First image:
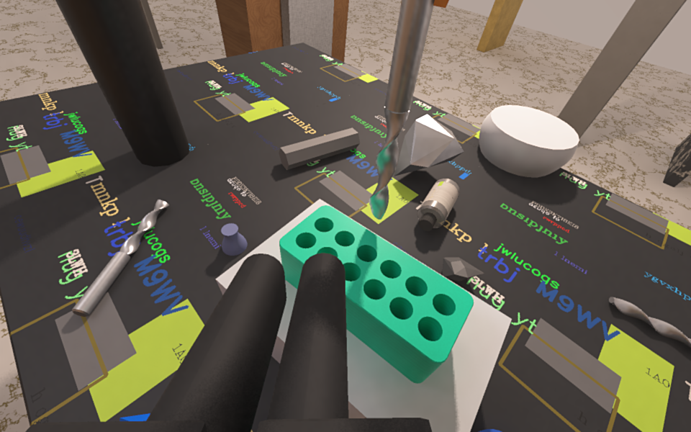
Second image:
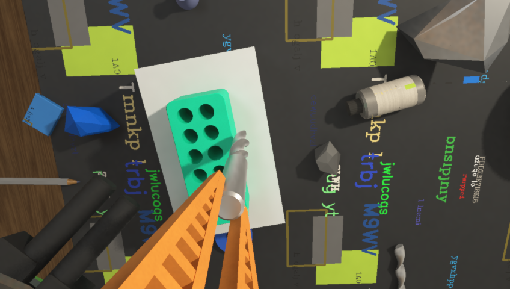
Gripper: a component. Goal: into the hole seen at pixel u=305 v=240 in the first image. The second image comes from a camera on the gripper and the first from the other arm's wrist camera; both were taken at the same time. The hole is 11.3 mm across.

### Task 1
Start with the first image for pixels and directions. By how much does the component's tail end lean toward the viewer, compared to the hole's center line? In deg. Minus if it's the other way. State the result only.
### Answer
-1
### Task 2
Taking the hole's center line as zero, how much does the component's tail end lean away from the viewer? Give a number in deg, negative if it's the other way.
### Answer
1
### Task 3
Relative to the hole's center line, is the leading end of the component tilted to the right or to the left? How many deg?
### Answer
Right, 2°
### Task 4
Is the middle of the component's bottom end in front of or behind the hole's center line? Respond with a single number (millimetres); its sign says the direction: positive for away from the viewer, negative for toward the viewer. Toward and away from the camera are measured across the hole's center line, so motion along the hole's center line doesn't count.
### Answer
19.8
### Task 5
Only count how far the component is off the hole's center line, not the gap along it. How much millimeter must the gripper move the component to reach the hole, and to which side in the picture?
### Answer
37.6 mm to the left
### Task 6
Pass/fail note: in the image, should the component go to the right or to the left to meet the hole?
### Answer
To the left
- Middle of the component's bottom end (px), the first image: (376, 213)
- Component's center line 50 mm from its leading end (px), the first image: (391, 135)
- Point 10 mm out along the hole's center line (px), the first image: (305, 228)
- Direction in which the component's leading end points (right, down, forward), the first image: [-0.06, 0.70, 0.71]
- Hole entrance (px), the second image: (184, 115)
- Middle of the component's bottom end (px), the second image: (241, 137)
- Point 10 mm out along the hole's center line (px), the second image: (181, 118)
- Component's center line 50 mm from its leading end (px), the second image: (238, 156)
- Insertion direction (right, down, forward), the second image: [0.00, -0.27, 0.96]
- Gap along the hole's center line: 7.5 mm
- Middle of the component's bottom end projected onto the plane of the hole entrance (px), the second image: (242, 134)
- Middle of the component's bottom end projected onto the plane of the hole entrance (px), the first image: (374, 221)
